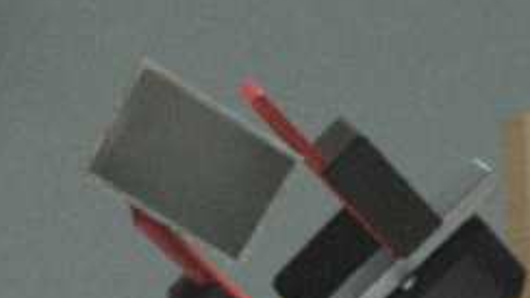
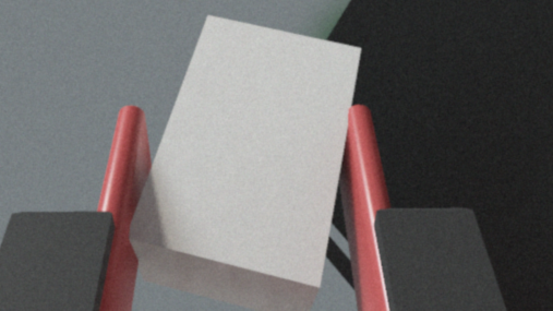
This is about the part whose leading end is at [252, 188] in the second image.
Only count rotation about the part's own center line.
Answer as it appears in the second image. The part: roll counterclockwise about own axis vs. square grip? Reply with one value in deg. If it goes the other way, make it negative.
-14
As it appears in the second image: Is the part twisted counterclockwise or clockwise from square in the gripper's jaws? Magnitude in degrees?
14° clockwise
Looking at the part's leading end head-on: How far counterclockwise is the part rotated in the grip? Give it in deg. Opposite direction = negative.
14
